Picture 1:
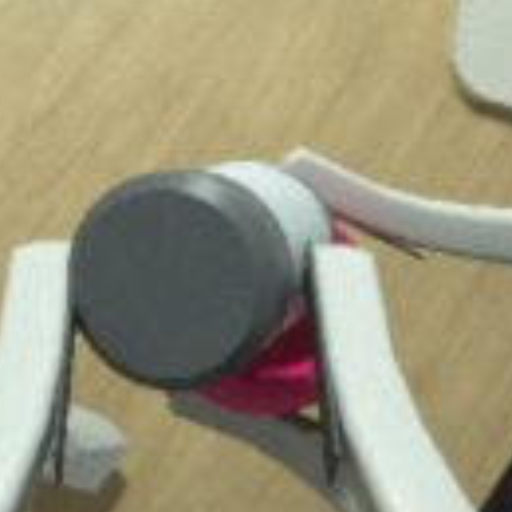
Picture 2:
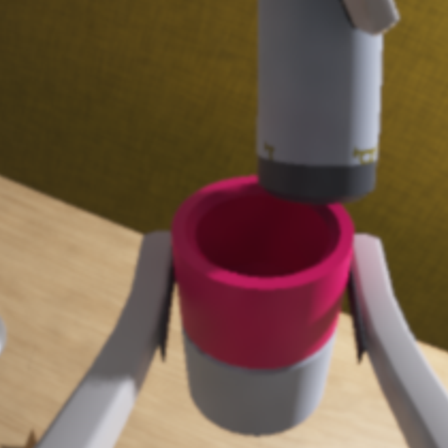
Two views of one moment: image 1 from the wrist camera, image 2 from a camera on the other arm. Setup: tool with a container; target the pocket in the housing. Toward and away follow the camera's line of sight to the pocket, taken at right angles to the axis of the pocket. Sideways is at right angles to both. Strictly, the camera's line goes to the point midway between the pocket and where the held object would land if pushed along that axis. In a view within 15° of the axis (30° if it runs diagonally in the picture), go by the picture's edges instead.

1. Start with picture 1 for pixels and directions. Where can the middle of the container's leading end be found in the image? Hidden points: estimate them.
(263, 243)
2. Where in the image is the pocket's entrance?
(269, 314)
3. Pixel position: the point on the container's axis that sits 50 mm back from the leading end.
(174, 280)
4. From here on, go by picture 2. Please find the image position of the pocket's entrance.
(263, 224)
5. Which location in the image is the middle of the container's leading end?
(315, 191)
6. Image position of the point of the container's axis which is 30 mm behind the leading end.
(319, 48)
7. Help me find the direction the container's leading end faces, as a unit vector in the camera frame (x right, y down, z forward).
[0.00, 0.94, 0.33]
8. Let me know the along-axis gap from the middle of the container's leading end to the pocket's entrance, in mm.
3.6 mm
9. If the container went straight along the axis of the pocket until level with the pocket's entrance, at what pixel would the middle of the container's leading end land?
(314, 205)
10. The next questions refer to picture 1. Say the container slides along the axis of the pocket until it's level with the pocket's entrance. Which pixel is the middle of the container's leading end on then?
(261, 238)
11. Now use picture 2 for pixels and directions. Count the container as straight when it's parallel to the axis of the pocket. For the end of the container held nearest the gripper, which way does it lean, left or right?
left
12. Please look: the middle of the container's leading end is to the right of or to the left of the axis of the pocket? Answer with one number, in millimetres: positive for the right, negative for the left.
10.4
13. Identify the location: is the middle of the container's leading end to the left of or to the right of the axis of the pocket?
right
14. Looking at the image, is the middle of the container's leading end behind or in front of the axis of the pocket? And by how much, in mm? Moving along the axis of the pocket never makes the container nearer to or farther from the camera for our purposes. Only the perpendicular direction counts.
behind, 8.5 mm
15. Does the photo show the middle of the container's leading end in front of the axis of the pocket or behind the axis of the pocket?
behind
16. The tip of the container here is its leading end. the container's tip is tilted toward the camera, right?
yes
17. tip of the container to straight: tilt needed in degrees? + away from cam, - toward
+19°
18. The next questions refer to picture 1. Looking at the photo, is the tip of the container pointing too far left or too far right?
It's pointing too far right.
